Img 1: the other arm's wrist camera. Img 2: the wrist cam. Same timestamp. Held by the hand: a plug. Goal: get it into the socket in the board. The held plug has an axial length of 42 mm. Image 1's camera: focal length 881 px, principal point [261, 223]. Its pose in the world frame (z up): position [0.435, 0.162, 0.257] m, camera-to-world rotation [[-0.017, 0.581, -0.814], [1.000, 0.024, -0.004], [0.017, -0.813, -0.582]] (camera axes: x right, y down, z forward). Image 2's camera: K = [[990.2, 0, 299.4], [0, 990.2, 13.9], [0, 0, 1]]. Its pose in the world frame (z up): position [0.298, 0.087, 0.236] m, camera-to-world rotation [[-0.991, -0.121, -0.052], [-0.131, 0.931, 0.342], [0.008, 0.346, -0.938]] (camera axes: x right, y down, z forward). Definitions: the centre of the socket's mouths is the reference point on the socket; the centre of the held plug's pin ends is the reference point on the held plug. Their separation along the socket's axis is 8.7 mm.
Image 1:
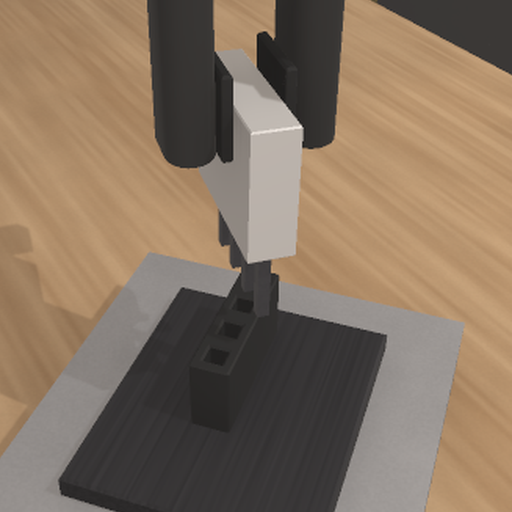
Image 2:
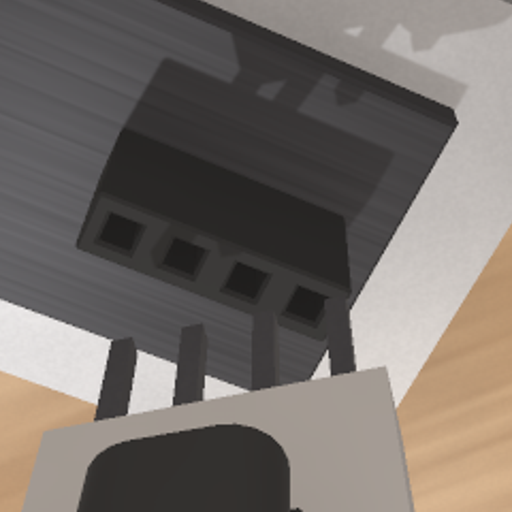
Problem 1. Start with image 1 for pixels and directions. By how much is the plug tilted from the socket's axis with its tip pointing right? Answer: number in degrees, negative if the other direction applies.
-1
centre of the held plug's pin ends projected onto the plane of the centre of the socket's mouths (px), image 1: [242, 308]
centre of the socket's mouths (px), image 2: [214, 270]
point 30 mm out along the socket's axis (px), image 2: [190, 467]
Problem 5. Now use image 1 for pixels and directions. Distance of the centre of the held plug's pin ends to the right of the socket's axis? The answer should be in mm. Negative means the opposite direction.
+1.1
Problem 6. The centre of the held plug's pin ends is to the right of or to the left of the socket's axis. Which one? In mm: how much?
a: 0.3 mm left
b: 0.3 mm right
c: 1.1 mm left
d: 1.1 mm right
d
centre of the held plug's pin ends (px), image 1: [242, 275]
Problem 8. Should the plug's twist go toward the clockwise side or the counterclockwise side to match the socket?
clockwise
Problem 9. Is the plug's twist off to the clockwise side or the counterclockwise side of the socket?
counterclockwise
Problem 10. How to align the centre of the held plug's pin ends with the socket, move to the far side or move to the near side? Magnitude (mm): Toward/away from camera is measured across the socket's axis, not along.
near side, 2.4 mm
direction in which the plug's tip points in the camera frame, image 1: [-0.03, 0.83, 0.56]
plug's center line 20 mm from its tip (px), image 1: [244, 191]
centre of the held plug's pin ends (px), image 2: [230, 327]
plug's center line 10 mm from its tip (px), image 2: [226, 391]
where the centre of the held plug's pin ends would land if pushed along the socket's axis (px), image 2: [234, 280]
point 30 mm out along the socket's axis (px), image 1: [237, 194]
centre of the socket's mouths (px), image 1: [236, 316]
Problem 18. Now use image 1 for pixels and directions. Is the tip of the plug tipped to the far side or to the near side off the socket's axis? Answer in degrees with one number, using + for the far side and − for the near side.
-1
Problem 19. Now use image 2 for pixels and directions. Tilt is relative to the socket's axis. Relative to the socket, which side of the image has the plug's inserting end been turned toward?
Left
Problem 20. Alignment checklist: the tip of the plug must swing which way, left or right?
right
